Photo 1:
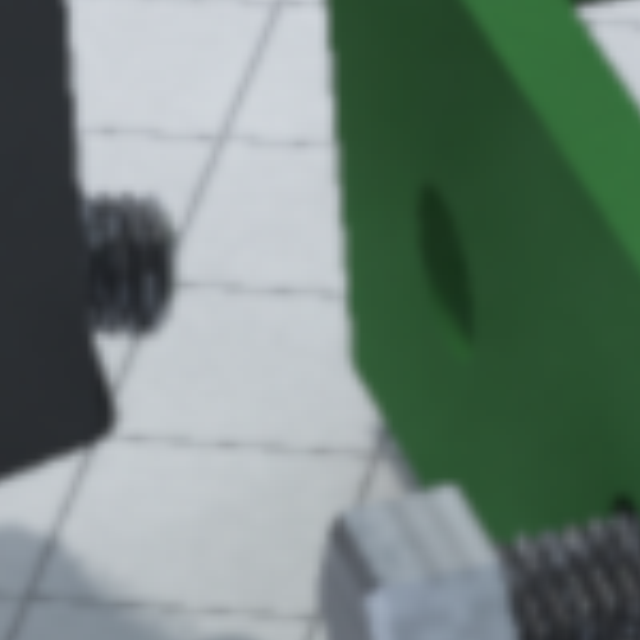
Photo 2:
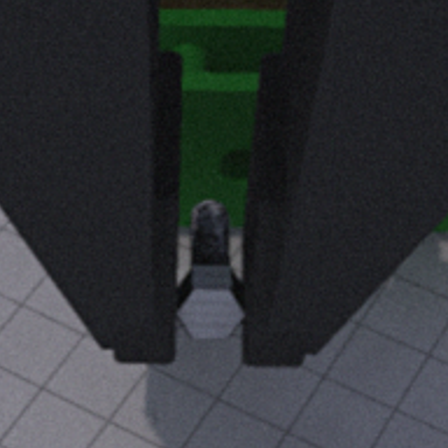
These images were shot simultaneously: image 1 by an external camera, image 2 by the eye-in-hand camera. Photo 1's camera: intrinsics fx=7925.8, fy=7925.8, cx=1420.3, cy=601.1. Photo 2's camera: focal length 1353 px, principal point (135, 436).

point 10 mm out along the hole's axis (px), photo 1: (157, 332)
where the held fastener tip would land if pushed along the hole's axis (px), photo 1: (408, 213)
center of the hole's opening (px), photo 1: (445, 271)
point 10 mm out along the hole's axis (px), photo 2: (242, 222)
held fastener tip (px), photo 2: (210, 216)
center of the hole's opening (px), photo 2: (242, 166)
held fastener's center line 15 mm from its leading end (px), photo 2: (210, 282)
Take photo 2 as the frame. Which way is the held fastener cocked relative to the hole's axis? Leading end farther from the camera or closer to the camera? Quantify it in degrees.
15.6° farther
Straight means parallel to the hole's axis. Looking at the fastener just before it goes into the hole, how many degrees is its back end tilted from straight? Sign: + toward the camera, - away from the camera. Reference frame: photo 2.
+15.6°
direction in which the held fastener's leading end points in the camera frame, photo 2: [0.04, -0.65, 0.76]
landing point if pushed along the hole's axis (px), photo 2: (210, 166)
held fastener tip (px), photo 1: (154, 266)
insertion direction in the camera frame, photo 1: [0.92, -0.22, 0.34]
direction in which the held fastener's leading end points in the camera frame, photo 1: [0.88, 0.01, 0.48]
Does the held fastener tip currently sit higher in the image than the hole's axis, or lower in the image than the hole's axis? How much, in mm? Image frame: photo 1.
2 mm higher
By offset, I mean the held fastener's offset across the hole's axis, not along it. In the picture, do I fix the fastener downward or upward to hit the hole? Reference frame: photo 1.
Fix it downward in the picture.
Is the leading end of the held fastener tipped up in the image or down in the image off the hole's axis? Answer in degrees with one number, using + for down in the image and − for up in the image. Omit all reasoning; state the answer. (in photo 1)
+12.8
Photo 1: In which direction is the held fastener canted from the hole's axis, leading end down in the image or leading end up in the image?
down
